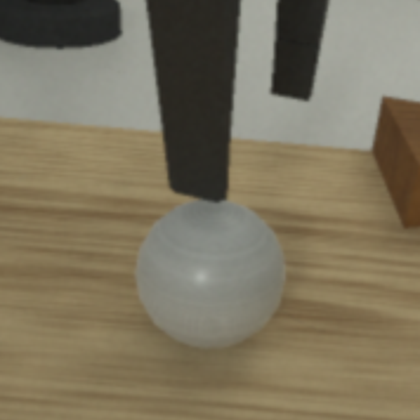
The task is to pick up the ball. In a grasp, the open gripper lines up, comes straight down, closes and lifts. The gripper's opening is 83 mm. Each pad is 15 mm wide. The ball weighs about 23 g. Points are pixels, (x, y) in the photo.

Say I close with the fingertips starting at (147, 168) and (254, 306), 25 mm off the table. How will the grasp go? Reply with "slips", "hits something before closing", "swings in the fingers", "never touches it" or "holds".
holds
